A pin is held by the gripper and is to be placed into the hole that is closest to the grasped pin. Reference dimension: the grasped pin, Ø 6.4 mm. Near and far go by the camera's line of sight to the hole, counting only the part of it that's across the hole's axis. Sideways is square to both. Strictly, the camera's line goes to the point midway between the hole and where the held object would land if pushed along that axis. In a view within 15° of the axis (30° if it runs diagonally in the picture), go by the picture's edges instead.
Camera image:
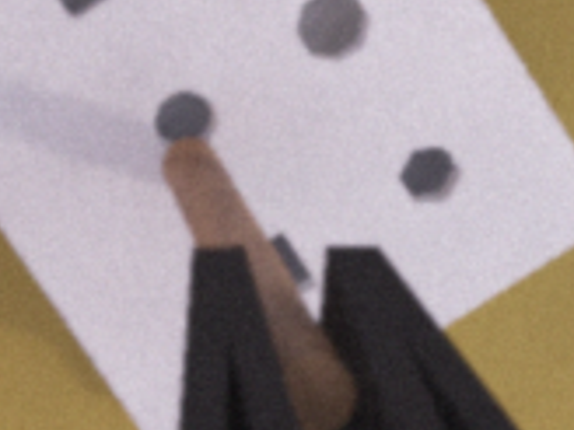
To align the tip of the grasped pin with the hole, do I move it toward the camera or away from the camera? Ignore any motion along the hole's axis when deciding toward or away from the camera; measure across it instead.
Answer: toward
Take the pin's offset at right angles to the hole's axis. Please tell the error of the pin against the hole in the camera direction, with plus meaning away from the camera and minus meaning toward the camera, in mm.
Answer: +4.6 mm
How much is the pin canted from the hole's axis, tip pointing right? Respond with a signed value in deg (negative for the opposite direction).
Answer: 0
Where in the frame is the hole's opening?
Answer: (184, 121)
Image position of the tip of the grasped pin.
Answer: (190, 165)
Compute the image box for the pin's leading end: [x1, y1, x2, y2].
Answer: [161, 137, 219, 194]
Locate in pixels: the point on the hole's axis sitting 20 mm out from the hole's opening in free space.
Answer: (210, 165)
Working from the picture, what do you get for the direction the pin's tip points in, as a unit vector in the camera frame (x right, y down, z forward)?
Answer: [-0.01, -0.18, 0.98]
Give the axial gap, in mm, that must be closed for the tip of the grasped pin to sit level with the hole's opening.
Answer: Hard to tell from nearly end-on: about 0 to 9 mm. A side view would help.
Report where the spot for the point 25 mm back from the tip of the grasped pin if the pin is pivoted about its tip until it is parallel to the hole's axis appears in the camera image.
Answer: (224, 228)
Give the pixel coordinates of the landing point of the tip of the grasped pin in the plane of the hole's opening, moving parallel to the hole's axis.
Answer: (190, 165)
